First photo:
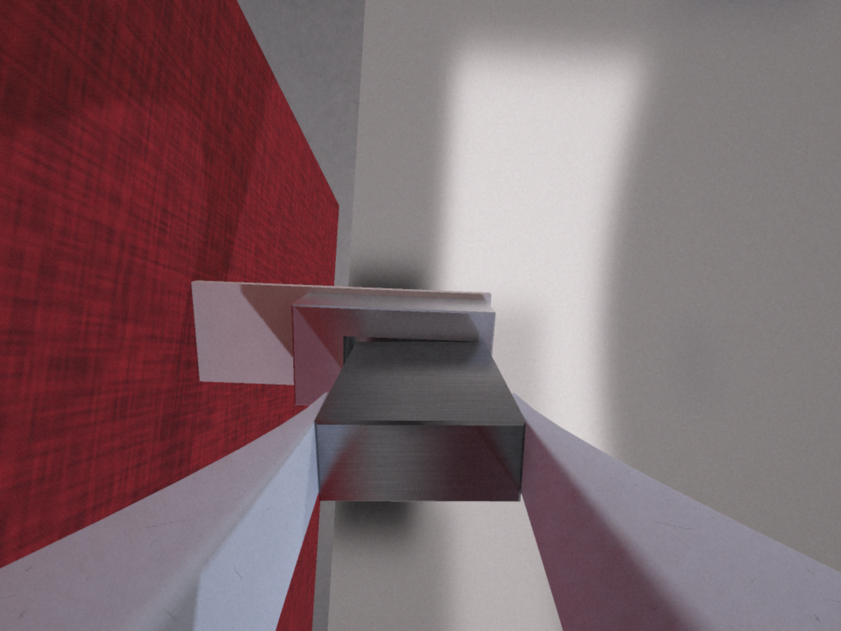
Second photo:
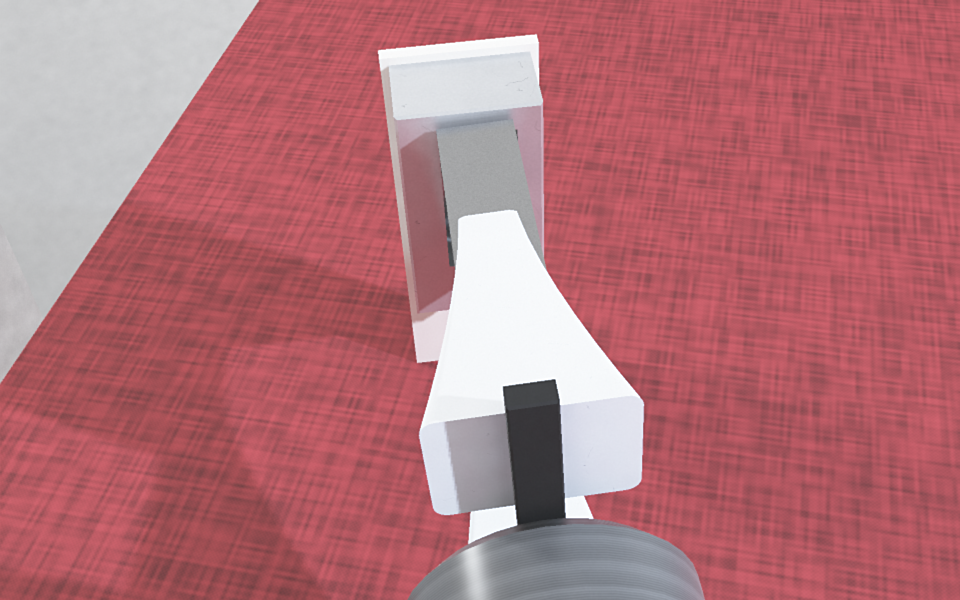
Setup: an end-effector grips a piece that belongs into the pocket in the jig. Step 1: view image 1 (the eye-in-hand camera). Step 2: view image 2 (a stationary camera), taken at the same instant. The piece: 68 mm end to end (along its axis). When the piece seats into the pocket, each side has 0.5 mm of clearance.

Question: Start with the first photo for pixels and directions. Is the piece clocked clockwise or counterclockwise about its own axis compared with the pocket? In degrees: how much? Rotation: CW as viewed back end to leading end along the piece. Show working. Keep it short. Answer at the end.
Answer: Across its leading end, its midline runs from (359, 367) to (481, 368)
Matched to the pocket, that would run from (359, 365) to (481, 370)
So it's rolled about 2° counterclockwise
Final answer: counterclockwise, 2°
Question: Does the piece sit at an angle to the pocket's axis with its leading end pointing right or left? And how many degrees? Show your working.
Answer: Leading end at (420, 367)
50 mm back along its center line: (420, 428)
If it were straight, that would be at (420, 428)
The difference has a component of 0.0 px left
At about 3.43 px/mm, that's 0.0 / 3.43 = 0.0 mm
Its back end leans asin(0.0 / 50) = 0° that way
Final answer: 0°
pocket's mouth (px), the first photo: (407, 366)
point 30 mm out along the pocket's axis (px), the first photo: (404, 396)
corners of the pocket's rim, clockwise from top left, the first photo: (343, 336), (472, 341), (468, 395), (343, 390)
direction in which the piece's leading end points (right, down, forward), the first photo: [0.00, -0.22, 0.97]
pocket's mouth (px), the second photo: (481, 201)
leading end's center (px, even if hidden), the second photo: (481, 190)
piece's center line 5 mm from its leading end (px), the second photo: (483, 200)
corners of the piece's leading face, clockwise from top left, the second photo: (438, 129), (510, 120), (519, 245), (455, 254)
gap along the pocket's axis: 1.2 mm
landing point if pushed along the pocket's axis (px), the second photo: (480, 187)
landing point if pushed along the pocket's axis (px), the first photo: (420, 366)
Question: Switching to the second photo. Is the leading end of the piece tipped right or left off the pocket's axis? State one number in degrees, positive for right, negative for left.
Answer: 0
